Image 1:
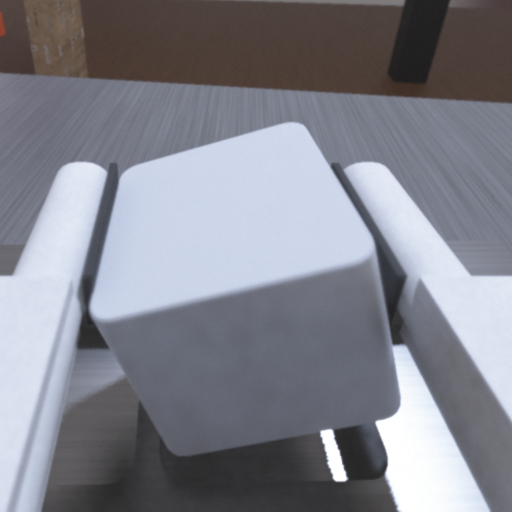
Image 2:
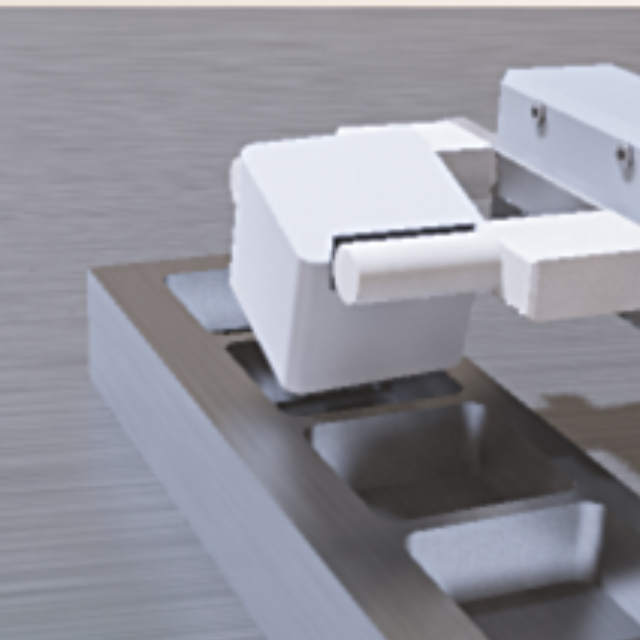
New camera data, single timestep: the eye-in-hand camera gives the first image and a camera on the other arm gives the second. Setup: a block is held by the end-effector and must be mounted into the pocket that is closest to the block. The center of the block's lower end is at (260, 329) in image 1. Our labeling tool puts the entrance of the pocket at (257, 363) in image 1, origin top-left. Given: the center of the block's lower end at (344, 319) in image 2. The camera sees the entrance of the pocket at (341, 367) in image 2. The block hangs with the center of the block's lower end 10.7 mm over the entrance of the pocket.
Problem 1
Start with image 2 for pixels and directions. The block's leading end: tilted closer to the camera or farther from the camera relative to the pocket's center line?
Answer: Farther
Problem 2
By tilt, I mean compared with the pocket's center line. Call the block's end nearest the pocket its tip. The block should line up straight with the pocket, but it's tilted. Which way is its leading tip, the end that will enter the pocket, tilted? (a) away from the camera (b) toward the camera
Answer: a
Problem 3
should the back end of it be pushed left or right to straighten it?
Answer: left
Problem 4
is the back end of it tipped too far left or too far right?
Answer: right
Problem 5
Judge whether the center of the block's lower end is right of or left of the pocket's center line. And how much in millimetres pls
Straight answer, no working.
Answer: 0.1 mm right
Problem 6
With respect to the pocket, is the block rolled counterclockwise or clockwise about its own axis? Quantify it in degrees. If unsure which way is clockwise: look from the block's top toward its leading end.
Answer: 1 degree clockwise
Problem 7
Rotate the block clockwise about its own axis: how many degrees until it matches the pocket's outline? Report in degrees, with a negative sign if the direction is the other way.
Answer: -1
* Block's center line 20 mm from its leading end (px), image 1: (234, 254)
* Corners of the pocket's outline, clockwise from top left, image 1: (162, 285), (322, 283), (398, 479), (158, 483)
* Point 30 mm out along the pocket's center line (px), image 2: (348, 229)
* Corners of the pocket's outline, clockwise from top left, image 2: (219, 343), (387, 323), (470, 392), (287, 418)
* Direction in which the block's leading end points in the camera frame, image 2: [-0.12, 0.74, 0.66]
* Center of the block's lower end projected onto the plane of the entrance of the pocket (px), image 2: (342, 367)
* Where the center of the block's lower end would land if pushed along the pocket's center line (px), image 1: (256, 363)
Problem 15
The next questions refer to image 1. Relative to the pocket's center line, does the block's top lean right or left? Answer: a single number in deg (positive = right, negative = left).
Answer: -18
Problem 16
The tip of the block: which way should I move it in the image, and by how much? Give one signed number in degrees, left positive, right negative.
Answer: 18°
